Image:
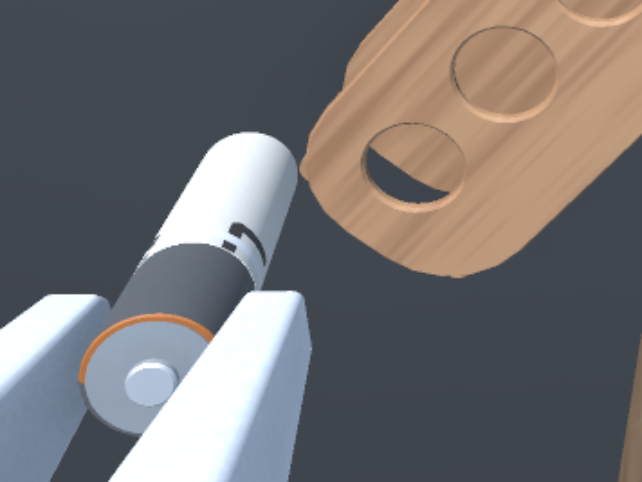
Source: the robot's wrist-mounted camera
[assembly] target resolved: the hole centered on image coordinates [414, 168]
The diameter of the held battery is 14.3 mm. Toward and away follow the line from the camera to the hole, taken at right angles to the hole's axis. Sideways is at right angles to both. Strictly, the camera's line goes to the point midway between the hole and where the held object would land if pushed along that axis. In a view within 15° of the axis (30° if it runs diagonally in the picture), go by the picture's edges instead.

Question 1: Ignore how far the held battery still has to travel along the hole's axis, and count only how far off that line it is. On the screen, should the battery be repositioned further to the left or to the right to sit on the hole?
It should be repositioned further to the right.
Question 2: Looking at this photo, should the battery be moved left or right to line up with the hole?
It should be moved right.
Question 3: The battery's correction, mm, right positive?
22.6 mm
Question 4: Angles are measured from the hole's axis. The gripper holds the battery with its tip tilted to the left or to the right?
The tip is tilted to the left.
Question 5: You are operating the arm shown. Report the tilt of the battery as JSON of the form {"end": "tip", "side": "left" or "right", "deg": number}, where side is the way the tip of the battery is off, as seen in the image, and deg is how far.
{"end": "tip", "side": "left", "deg": 4}
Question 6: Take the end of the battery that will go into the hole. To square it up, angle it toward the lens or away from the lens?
Toward the lens
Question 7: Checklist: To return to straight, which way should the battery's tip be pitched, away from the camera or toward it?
The tip should be pitched 13° toward the camera.
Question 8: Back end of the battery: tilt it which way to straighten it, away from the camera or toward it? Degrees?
Away from the camera, 13°
